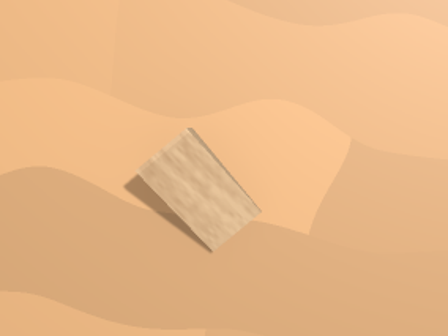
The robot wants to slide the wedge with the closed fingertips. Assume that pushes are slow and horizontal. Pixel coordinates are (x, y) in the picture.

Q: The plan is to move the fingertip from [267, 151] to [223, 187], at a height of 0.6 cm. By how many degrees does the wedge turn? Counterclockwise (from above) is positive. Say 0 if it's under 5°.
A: -32
